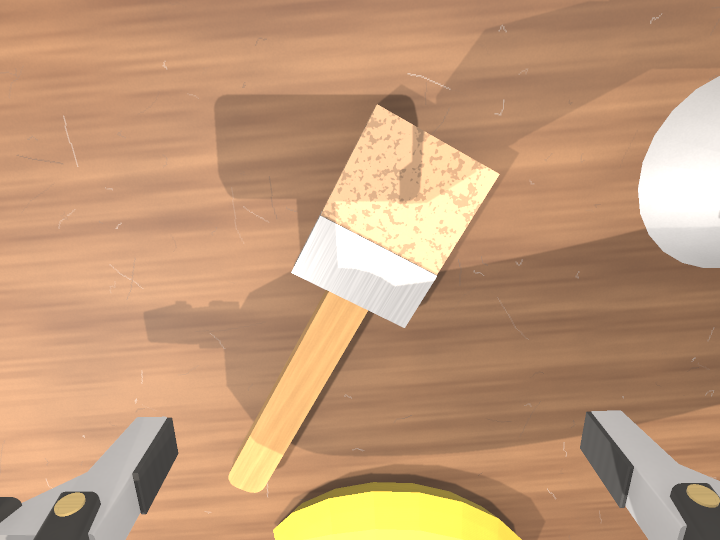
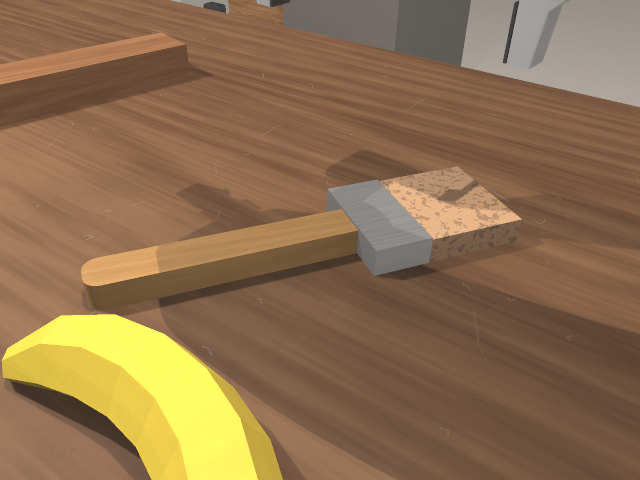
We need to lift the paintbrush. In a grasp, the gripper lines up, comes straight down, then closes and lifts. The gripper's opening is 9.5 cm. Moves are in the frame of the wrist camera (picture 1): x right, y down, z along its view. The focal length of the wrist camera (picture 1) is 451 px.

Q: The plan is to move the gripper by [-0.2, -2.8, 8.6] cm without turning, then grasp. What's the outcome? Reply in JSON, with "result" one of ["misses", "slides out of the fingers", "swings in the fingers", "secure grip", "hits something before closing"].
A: {"result": "secure grip"}

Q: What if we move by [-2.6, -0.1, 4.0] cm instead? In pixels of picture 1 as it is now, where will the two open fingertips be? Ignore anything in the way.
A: [146, 385] and [441, 381]
